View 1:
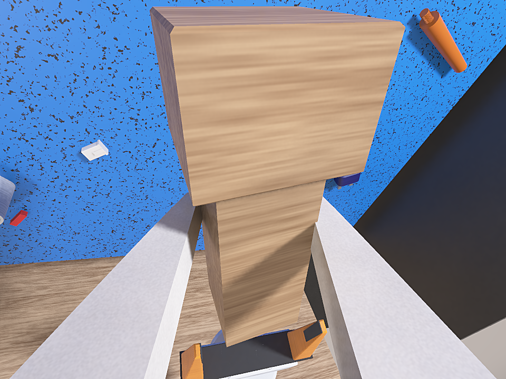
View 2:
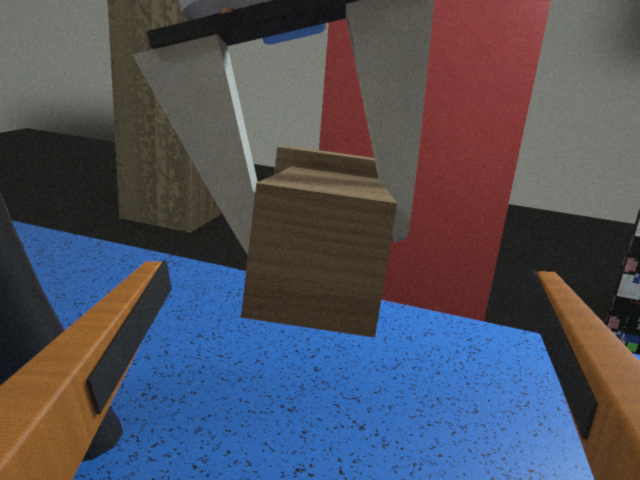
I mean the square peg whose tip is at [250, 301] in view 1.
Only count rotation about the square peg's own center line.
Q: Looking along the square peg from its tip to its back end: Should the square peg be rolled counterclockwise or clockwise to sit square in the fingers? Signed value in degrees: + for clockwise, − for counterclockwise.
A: -20
